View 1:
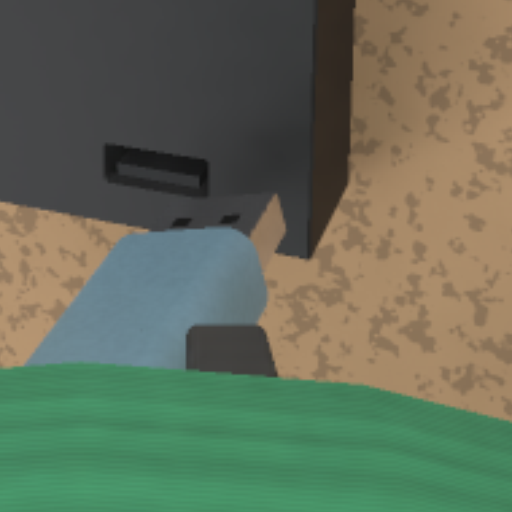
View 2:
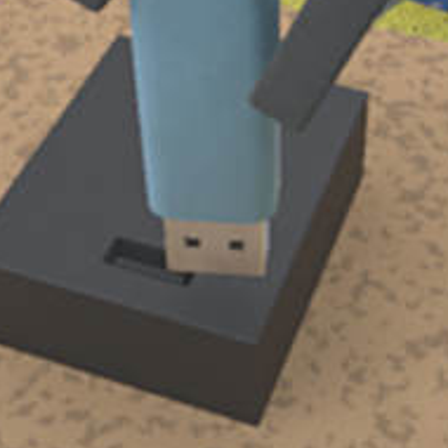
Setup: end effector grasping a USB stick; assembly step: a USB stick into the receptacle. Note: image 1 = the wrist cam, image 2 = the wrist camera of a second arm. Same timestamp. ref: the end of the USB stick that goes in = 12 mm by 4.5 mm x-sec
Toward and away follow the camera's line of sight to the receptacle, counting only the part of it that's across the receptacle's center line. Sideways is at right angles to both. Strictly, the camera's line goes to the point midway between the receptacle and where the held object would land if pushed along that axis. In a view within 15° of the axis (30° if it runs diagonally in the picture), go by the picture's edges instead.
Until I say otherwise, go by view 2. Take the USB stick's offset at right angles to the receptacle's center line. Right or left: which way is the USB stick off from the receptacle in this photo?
It's off to the right.
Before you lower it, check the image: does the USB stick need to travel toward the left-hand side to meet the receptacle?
Yes
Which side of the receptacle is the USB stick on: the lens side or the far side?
the lens side
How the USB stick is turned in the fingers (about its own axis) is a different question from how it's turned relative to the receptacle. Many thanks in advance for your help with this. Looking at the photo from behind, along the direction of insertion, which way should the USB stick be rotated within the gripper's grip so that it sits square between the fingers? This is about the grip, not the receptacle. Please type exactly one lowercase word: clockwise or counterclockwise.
clockwise
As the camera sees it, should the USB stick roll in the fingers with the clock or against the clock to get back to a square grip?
with the clock
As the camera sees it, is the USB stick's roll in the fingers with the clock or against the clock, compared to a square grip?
against the clock
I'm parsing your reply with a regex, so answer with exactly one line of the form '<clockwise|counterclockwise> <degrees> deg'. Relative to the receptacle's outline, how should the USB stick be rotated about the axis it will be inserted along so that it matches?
clockwise 15.2 deg
